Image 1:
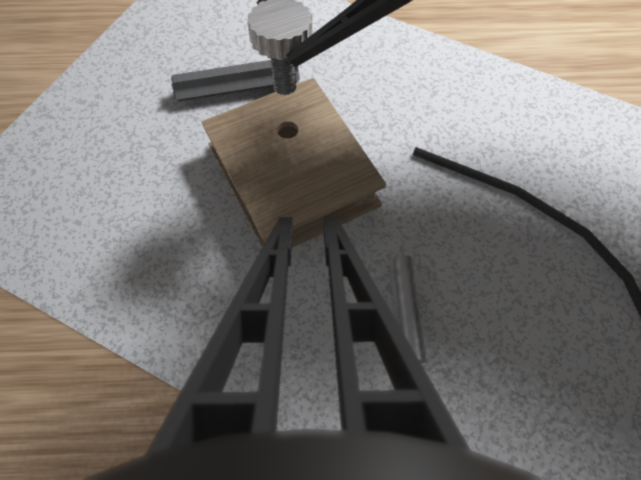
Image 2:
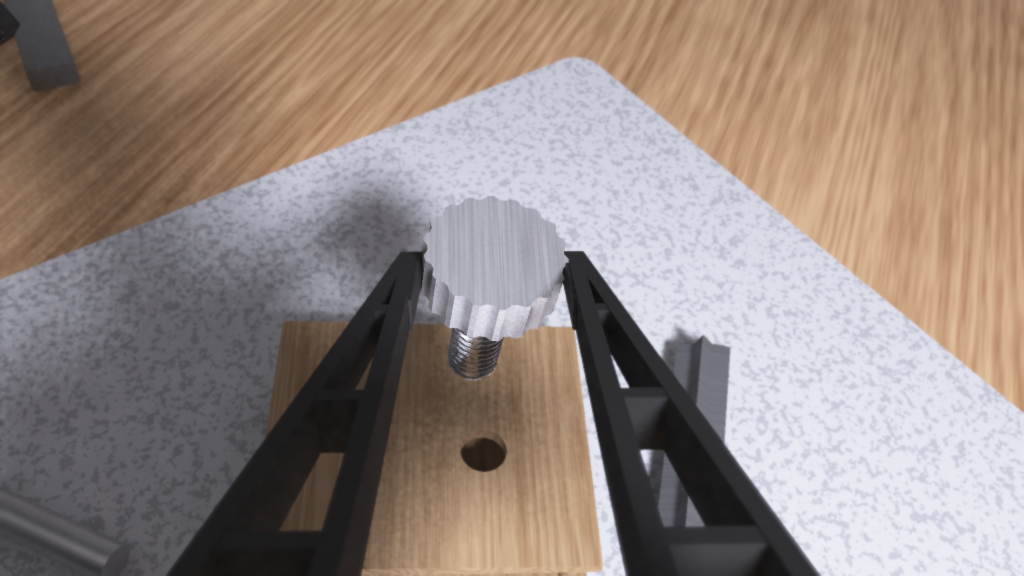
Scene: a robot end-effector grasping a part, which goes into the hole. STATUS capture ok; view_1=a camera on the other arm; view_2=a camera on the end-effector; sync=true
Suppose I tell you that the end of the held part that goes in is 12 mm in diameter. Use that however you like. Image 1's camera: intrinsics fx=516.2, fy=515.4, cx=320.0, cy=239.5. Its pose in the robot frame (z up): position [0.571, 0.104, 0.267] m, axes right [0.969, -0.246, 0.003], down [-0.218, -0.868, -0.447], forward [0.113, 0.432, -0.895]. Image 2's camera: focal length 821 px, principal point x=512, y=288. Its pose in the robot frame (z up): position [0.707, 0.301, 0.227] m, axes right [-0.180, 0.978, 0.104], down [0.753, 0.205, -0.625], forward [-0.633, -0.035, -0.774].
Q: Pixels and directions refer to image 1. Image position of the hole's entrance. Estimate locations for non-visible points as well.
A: x=287, y=129
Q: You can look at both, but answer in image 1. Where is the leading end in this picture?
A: x=285, y=87
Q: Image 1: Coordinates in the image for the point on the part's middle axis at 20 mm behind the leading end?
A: x=282, y=55
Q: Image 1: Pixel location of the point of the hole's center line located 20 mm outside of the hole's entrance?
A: x=285, y=106
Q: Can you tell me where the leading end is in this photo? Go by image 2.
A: x=472, y=359
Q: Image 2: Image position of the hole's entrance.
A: x=483, y=450
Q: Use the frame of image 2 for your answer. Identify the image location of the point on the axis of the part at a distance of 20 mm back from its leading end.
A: x=483, y=310
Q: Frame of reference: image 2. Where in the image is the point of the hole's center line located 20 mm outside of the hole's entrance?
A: x=489, y=413
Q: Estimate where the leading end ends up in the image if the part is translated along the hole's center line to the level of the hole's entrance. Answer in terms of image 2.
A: x=462, y=444
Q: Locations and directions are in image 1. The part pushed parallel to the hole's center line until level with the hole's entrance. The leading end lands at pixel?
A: x=289, y=138
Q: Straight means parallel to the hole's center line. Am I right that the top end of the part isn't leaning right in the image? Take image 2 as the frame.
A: No
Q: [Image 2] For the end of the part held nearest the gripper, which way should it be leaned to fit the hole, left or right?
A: left
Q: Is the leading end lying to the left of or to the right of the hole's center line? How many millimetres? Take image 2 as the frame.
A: 6 mm left
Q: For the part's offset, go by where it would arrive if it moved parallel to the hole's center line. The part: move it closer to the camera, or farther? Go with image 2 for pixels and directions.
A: Closer
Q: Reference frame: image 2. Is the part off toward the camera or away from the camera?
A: away from the camera
